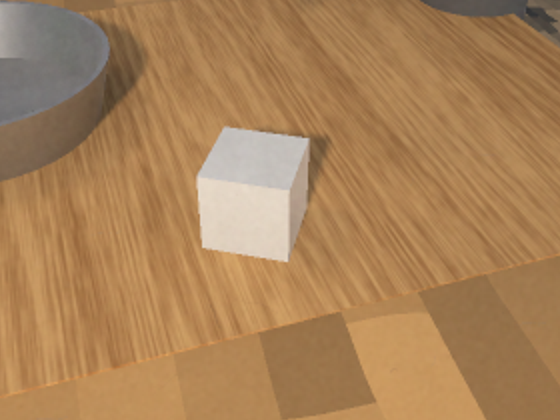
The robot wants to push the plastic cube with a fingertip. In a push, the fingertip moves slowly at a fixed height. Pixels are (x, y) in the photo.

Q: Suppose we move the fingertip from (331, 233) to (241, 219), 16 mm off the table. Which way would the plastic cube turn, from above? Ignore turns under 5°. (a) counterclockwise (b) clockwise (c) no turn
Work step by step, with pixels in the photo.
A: In the photo, it goes mostly left.
The center of mass is at (255, 193). Projected to the push's height, it's at (255, 200).
The push's line passes below the center of mass.
Pushing left, below the center of mass, turns it clockwise.
Answer: b
